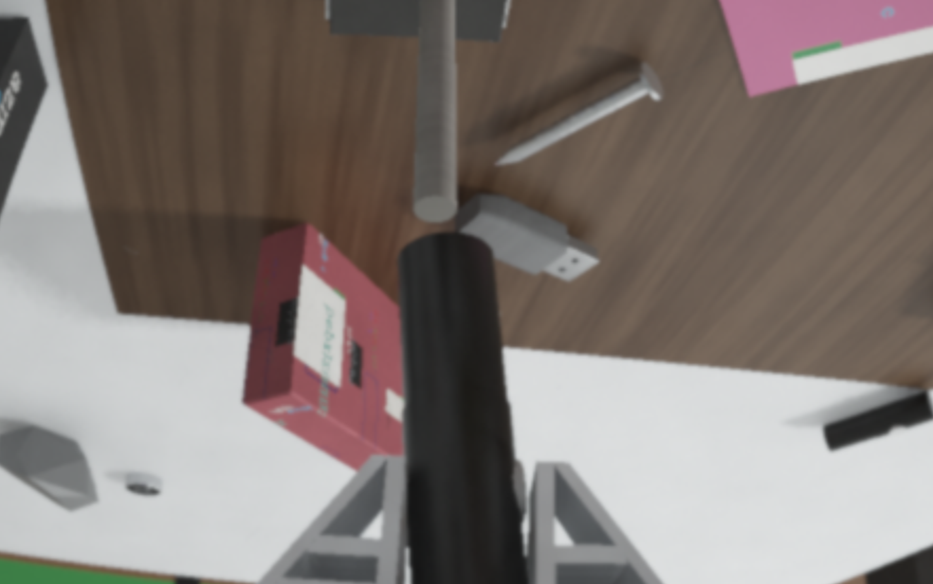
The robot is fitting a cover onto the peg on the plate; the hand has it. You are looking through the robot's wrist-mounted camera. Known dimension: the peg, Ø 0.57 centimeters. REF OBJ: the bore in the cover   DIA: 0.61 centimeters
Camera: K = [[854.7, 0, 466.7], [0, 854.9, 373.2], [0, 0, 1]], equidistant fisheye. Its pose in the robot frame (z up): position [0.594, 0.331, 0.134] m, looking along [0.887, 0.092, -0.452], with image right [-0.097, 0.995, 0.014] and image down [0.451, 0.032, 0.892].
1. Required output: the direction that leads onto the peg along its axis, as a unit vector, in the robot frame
[0.00, 0.00, -1.00]

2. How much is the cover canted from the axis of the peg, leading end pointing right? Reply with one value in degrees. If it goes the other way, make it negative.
-3

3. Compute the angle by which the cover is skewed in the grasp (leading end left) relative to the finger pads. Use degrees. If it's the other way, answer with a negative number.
6

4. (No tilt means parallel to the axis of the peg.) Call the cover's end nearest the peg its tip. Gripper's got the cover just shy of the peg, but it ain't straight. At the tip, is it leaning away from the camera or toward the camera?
Toward

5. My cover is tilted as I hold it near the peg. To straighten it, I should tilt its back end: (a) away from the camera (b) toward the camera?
b

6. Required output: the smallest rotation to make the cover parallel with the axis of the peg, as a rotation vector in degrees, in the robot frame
[4, -1, 0]
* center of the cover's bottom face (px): (445, 257)
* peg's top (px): (435, 209)
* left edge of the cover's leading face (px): (397, 259)
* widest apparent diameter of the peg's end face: 43 px
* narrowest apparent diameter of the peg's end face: 26 px
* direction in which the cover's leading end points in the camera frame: [-0.07, -0.90, 0.42]
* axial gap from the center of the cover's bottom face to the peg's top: 0.0074 m
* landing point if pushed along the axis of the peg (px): (445, 211)
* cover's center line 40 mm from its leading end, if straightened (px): (446, 567)
